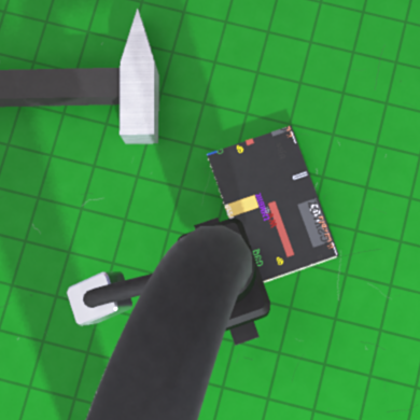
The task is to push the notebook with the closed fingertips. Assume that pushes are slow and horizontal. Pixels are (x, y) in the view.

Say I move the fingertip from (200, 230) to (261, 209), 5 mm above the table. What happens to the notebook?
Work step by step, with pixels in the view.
In the view, it goes mostly right.
The center of mass is at (272, 205).
The push's line passes through the center of mass.
Pushing right, through the center of mass, slides it with almost no turn.
Answer: It slides along with almost no turn.
